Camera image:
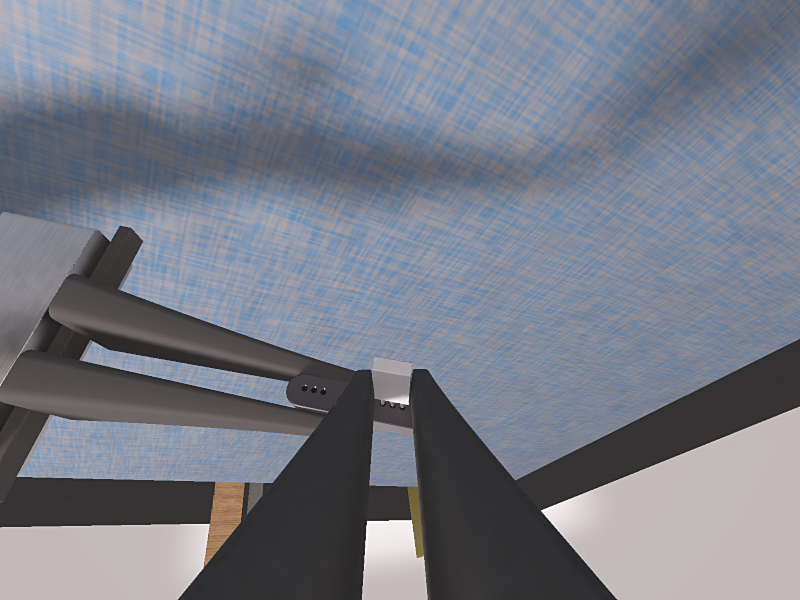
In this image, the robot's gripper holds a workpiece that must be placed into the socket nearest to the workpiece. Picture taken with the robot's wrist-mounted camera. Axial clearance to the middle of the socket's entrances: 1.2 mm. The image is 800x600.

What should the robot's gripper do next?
Tilt the workpiece's tail end 9 degrees toward the bottom of the picture, pivoting on its tip. Then slide it straight in.
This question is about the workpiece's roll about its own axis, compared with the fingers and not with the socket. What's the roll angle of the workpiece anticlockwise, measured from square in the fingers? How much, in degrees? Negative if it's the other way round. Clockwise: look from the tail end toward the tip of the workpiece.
-12
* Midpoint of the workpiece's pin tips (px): (392, 404)
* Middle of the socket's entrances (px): (392, 405)
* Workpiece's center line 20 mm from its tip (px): (392, 381)
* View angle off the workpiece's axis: 21 degrees
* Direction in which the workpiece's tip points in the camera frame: [-0.01, 0.57, 0.82]
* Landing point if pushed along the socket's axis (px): (392, 405)
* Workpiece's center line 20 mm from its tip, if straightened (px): (392, 391)
